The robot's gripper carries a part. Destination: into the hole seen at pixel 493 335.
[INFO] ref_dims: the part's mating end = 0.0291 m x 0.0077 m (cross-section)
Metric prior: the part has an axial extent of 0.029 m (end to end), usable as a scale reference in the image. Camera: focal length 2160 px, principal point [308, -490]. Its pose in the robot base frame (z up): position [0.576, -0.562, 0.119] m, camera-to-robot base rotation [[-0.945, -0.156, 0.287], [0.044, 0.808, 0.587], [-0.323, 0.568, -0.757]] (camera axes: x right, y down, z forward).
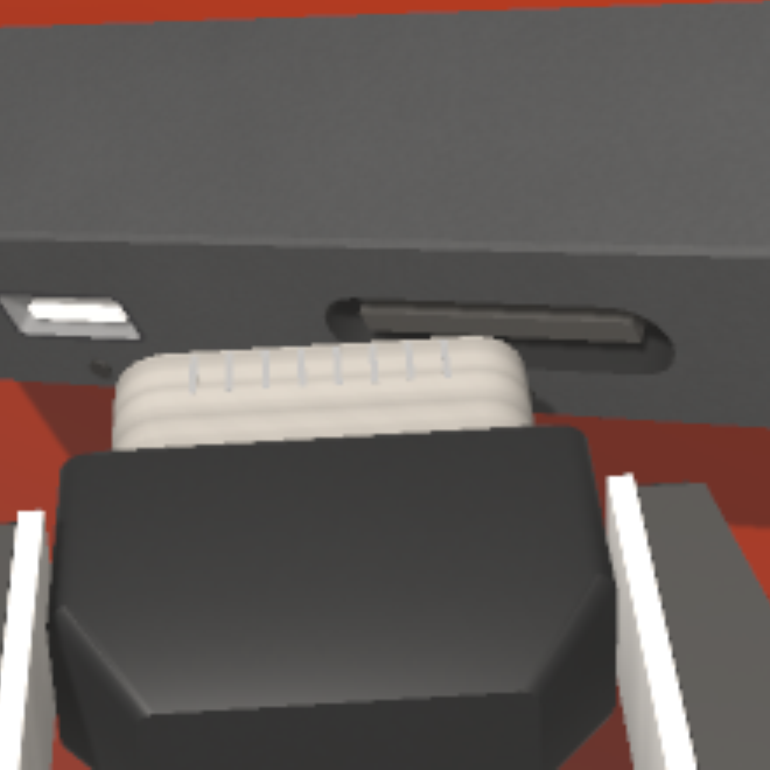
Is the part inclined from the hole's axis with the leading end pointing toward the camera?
No
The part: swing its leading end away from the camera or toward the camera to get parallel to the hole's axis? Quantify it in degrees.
Toward, 18 deg
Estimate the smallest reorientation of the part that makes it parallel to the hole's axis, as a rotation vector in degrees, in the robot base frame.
[-14, 21, 0]
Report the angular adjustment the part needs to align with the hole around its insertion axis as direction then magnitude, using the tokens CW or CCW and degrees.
CCW 19
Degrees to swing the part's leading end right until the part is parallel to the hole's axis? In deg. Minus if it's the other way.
18
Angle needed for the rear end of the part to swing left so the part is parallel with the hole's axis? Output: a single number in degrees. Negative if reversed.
18
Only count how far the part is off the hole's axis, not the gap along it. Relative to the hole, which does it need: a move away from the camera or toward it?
away
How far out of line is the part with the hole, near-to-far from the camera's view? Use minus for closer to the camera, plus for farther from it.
-9.3 mm
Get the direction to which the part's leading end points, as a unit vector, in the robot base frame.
[0.36, 0.23, -0.91]
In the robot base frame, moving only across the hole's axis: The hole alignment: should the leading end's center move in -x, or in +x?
-x
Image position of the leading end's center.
[320, 384]
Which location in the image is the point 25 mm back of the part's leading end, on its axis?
[337, 700]
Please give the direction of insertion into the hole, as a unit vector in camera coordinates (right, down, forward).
[0.32, -0.57, 0.76]
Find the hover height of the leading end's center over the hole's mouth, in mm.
14.4 mm
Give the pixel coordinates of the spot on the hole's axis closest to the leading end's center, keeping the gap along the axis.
[442, 505]
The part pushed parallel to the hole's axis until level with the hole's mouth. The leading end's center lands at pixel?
[381, 218]
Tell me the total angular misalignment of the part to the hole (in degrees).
25 deg
